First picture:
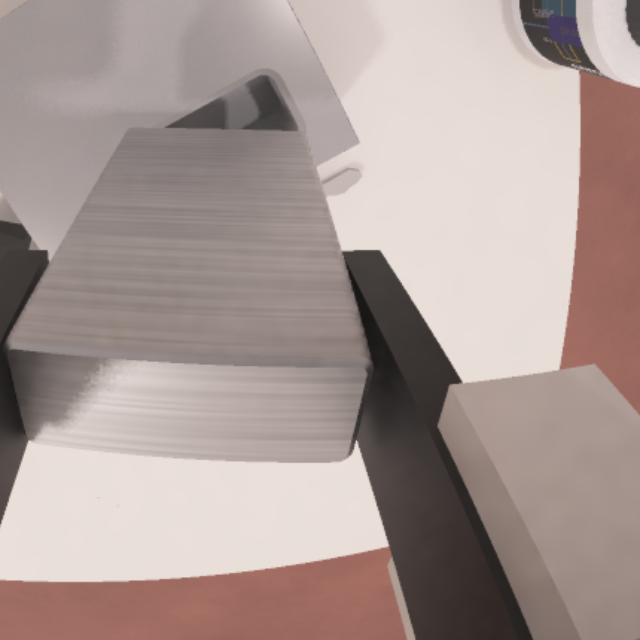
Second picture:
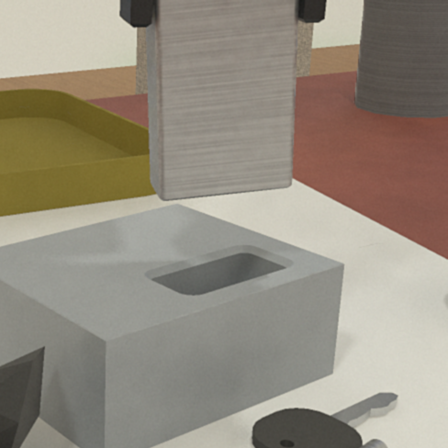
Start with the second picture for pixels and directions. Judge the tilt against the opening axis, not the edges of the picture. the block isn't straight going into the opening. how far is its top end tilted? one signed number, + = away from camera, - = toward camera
-5°

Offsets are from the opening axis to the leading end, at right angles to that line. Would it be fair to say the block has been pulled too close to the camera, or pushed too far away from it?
pushed

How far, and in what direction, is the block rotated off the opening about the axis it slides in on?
29 degrees clockwise

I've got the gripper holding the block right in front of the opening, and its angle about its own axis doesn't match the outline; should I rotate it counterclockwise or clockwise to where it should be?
Rotate it 29° counterclockwise.

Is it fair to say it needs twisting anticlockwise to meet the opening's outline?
Yes

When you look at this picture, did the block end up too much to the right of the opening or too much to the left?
left

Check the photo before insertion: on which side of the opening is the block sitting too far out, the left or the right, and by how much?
The left, 1 mm

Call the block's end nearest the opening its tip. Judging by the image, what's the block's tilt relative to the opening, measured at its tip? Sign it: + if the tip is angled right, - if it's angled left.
3°

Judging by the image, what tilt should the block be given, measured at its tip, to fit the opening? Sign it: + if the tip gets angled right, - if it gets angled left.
-3°

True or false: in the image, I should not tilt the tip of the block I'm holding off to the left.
False
